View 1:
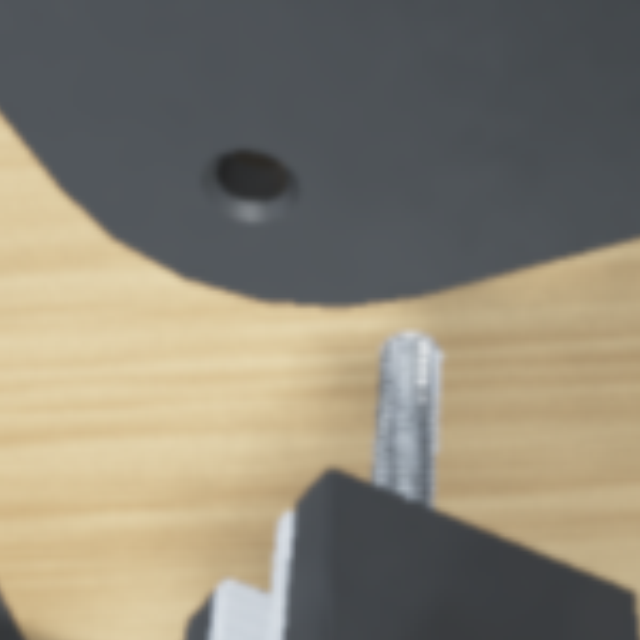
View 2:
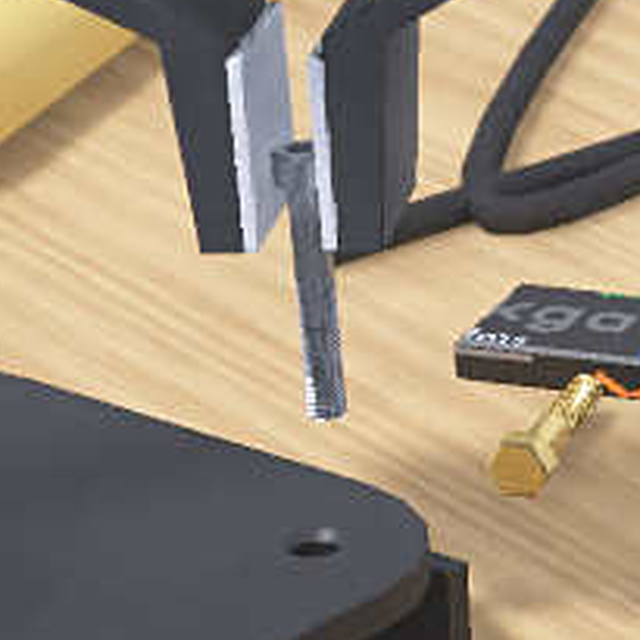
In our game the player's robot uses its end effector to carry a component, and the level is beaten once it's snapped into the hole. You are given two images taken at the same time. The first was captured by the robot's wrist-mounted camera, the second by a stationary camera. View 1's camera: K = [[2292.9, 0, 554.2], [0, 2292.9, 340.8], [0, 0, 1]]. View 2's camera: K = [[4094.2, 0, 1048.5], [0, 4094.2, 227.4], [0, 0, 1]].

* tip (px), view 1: [410, 351]
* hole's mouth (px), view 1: [250, 186]
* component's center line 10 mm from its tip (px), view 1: [403, 471]
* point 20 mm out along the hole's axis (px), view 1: [203, 421]
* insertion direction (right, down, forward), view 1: [0.05, -0.74, 0.67]
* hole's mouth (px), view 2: [314, 543]
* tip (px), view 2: [327, 414]
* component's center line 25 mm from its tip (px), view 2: [304, 171]
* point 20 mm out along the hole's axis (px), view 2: [303, 349]
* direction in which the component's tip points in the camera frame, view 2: [0.03, 0.95, 0.32]
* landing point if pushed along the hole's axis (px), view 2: [331, 489]
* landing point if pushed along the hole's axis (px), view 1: [421, 262]
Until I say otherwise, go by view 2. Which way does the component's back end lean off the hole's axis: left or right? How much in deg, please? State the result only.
left, 2 degrees
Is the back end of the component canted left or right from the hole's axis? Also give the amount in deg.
left, 2 degrees
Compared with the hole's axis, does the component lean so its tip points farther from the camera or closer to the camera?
closer
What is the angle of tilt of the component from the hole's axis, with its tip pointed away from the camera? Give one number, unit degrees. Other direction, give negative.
-2
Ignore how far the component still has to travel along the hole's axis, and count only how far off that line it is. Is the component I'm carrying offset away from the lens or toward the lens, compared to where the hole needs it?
It's offset away from the lens.
